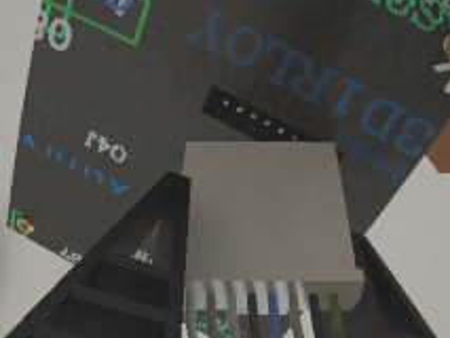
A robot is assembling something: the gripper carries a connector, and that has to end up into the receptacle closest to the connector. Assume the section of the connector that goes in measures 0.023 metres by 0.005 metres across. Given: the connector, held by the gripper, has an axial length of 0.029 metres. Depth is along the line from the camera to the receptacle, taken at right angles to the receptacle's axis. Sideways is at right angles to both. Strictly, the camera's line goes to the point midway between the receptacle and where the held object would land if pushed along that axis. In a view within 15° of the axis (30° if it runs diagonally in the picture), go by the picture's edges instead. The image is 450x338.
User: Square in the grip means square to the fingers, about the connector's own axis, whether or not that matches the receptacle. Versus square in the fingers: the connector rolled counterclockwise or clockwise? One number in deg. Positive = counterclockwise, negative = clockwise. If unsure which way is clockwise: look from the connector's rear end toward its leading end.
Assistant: 22.4
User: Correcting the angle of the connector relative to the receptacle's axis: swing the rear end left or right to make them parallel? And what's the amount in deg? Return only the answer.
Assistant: left, 16.0°
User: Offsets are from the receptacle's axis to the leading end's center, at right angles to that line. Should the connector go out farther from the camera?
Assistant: No
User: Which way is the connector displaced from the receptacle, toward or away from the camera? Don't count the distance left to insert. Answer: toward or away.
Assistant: away
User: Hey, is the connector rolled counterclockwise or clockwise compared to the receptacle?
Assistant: counterclockwise
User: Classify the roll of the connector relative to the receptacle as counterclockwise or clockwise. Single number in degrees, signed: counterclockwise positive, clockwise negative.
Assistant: 21.5
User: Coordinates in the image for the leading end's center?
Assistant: [260, 153]
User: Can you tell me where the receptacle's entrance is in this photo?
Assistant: [271, 132]
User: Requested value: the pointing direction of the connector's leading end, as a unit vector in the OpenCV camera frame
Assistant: [0.03, -0.64, 0.77]
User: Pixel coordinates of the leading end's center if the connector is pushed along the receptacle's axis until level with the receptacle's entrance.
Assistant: [266, 141]
